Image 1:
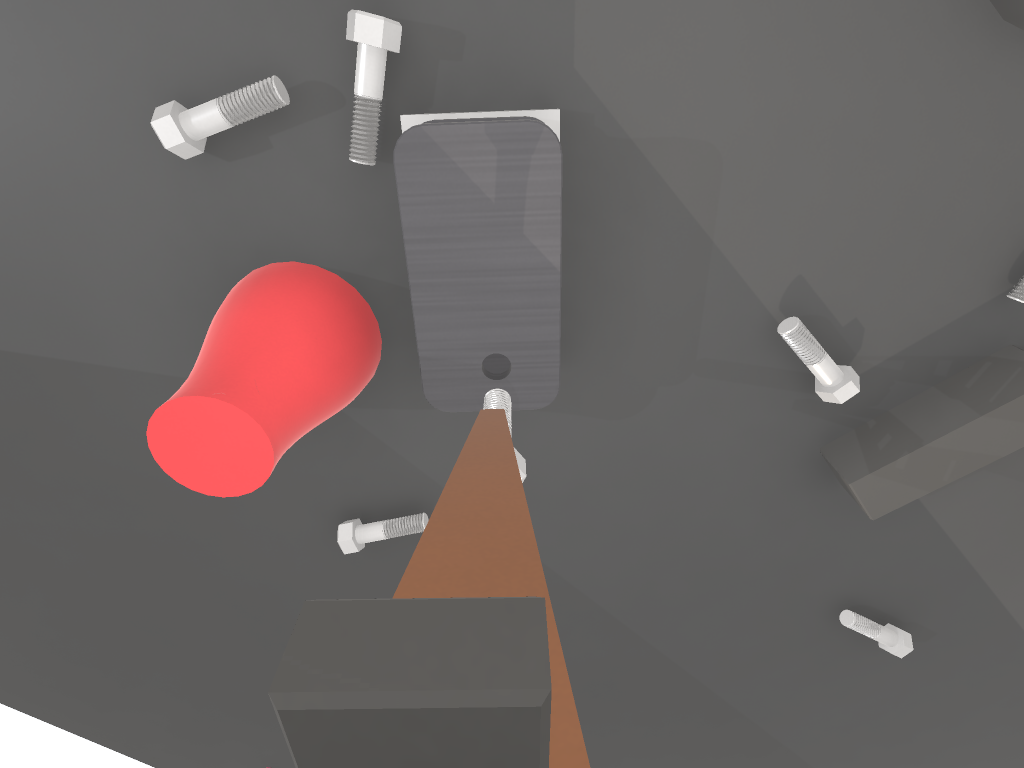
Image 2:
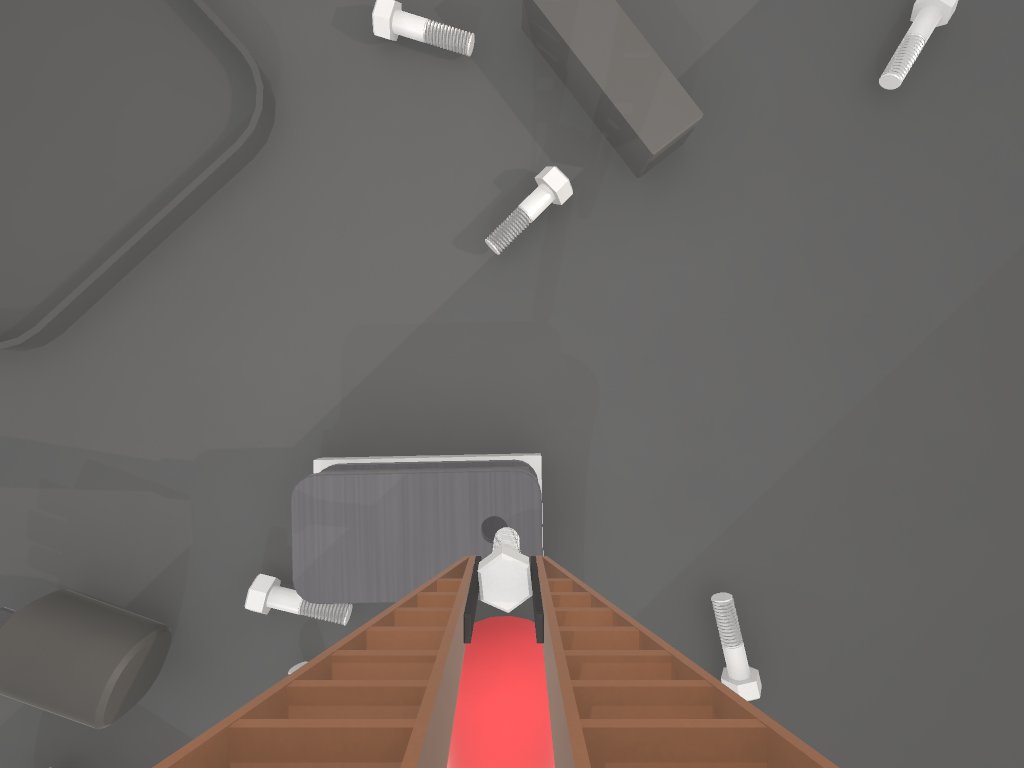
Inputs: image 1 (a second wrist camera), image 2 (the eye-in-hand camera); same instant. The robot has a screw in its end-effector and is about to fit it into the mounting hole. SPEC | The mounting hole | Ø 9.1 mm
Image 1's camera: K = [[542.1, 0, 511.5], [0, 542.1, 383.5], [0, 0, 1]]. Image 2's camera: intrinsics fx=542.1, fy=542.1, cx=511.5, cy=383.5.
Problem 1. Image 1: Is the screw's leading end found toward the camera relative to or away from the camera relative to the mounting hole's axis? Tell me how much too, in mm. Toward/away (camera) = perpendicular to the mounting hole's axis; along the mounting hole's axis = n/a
away, 4.1 mm
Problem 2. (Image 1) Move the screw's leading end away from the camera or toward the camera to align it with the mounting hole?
toward
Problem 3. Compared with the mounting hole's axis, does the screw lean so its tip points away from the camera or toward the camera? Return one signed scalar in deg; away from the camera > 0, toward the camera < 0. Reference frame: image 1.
0
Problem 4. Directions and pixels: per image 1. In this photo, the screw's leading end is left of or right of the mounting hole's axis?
right
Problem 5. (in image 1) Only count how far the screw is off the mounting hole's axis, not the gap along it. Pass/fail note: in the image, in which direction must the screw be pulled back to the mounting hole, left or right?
Left
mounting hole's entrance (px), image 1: (496, 366)
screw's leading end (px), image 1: (497, 399)
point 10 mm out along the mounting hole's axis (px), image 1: (495, 382)
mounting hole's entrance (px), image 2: (494, 529)
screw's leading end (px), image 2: (506, 539)
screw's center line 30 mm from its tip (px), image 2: (505, 574)
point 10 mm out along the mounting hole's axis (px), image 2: (493, 538)
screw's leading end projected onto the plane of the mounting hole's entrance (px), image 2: (507, 528)
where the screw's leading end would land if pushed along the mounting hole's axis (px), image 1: (498, 379)
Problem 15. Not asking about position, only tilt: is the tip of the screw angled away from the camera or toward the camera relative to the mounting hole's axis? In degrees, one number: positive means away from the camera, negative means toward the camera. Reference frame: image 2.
0
